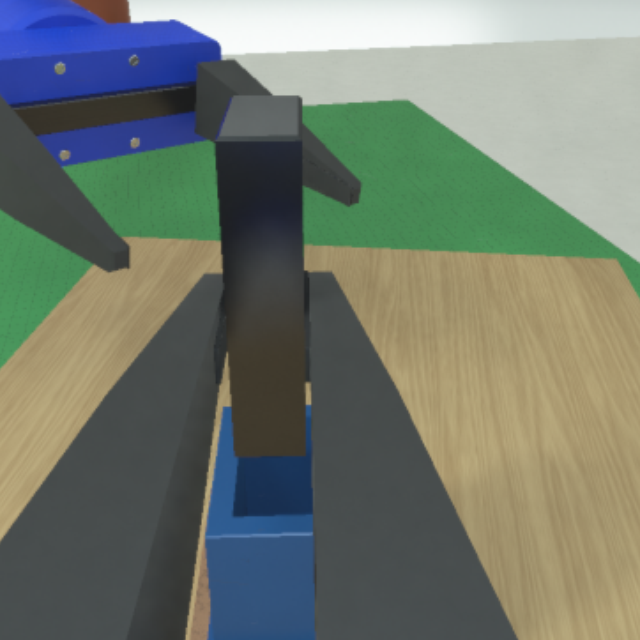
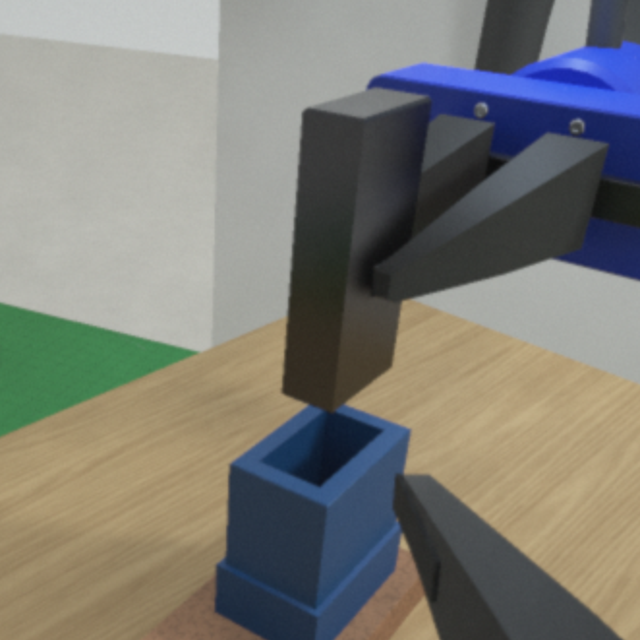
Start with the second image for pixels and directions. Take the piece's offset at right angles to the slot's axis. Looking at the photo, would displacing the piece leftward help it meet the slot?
Yes

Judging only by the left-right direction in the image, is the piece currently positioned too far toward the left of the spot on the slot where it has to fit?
No

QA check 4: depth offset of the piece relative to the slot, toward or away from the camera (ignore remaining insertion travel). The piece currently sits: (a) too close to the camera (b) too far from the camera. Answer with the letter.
b

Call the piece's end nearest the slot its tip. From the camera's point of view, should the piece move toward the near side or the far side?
Toward the near side.
